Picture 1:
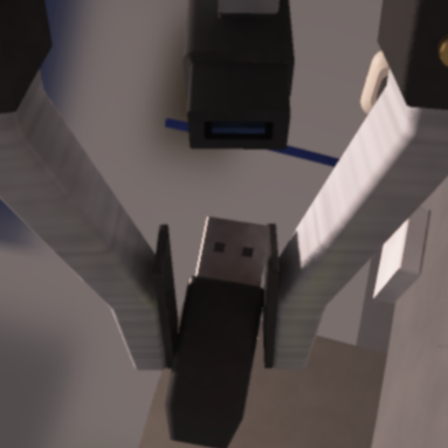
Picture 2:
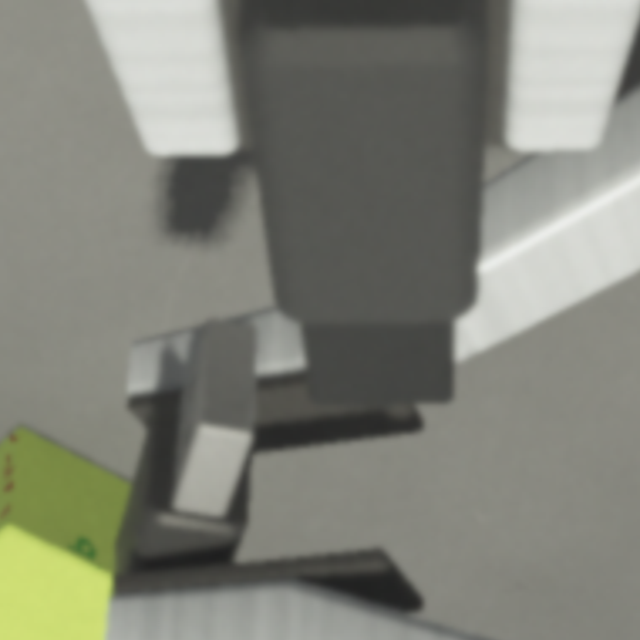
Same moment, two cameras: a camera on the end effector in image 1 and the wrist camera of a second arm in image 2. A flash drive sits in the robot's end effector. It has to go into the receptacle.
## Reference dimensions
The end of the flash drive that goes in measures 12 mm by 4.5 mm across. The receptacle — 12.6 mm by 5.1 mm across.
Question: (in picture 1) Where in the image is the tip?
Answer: (239, 223)
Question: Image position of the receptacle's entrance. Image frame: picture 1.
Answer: (238, 130)
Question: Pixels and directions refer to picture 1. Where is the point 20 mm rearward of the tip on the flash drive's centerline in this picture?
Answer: (220, 327)
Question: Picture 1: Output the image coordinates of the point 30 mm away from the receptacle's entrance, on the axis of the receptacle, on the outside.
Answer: (239, 273)
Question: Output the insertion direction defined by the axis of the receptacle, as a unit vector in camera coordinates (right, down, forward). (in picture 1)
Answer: [0.00, -0.93, 0.37]
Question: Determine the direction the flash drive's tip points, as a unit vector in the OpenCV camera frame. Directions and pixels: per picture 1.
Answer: [0.17, -0.98, 0.08]
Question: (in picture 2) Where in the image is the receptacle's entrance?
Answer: (381, 299)
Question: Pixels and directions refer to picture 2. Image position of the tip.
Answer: (229, 374)
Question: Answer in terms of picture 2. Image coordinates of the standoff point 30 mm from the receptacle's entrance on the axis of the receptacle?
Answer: (389, 471)
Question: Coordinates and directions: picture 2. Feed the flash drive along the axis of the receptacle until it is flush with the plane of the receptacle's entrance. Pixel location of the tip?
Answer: (214, 297)
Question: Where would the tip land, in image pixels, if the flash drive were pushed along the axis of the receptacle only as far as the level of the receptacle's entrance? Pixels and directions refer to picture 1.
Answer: (239, 173)
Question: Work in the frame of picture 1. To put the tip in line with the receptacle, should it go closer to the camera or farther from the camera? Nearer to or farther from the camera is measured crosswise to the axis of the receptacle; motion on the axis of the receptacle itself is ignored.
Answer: Closer
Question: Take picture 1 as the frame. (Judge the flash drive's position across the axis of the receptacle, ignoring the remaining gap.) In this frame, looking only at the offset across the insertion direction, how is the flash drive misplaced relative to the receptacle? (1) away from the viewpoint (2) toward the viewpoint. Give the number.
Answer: 1
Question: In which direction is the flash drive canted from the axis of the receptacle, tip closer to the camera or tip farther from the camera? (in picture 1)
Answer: Closer
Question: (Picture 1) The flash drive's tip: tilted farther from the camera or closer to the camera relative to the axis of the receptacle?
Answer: Closer
